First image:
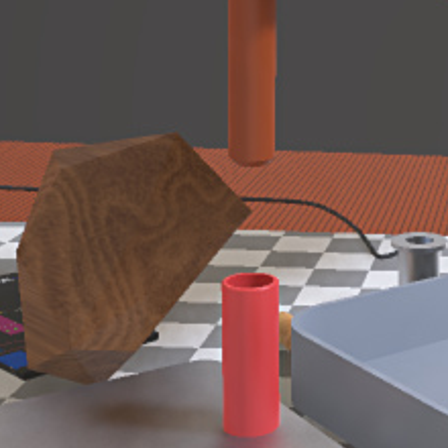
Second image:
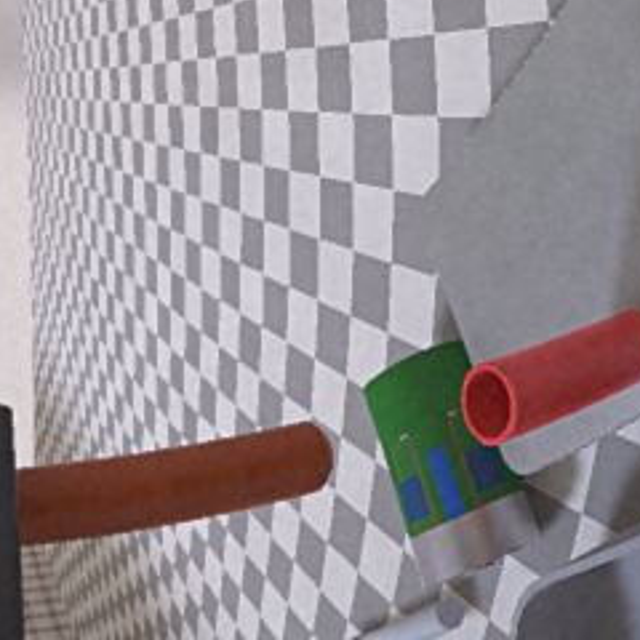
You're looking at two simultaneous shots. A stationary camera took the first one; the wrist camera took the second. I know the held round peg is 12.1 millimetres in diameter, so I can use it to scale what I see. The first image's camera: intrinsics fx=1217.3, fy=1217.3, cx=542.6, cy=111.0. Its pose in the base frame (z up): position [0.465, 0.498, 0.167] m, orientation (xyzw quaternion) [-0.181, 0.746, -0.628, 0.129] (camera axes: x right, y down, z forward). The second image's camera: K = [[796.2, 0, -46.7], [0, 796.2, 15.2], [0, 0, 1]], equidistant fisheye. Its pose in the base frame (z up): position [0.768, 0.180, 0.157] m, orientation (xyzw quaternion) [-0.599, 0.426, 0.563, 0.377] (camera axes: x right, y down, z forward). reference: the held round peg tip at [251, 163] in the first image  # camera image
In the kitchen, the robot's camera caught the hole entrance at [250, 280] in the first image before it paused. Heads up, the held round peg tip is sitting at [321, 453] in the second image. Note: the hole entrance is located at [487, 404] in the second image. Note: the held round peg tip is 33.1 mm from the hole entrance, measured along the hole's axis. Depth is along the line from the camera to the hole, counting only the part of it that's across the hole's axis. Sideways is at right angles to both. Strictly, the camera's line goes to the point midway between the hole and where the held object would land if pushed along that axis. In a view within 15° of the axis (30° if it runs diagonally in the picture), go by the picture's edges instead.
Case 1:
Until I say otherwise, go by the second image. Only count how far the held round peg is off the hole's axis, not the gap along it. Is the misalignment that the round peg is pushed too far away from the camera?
Yes
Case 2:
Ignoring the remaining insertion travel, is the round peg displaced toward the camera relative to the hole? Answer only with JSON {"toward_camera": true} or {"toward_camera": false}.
{"toward_camera": false}
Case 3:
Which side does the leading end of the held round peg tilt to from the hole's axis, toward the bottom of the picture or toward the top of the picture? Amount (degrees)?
0 deg
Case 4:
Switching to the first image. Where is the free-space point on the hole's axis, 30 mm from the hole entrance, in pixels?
[249, 173]
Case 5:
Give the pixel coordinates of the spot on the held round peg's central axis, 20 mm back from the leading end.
[251, 89]
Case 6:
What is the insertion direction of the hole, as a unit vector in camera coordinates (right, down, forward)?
[-0.04, 0.98, 0.18]
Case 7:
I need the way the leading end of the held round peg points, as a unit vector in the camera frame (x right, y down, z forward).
[-0.04, 0.98, 0.18]
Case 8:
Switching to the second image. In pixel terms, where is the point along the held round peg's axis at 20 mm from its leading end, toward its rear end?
[204, 480]
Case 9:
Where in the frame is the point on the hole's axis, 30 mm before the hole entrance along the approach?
[345, 448]
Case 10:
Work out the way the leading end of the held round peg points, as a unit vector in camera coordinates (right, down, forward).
[1.00, -0.04, 0.08]
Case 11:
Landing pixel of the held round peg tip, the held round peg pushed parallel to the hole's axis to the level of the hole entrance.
[479, 406]
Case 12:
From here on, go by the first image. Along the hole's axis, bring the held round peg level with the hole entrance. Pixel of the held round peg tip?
[252, 283]
